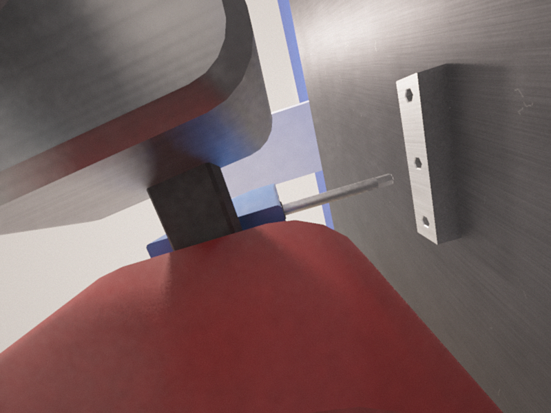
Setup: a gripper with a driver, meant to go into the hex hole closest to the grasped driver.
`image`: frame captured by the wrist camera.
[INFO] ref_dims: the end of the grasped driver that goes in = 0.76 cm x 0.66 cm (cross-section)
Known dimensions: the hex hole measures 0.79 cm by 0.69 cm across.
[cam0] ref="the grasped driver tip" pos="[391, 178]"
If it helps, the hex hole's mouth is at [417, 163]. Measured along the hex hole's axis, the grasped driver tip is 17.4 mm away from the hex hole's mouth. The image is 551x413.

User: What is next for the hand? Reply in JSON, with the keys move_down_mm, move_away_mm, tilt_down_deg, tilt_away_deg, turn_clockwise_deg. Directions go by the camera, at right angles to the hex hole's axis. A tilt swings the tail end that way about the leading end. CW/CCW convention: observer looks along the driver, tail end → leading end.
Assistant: {"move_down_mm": -4.5, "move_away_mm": -1.9, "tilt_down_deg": 0, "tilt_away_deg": 0, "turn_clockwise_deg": 3}
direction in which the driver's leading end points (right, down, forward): [0.96, -0.28, -0.06]
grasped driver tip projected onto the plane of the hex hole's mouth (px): [418, 170]
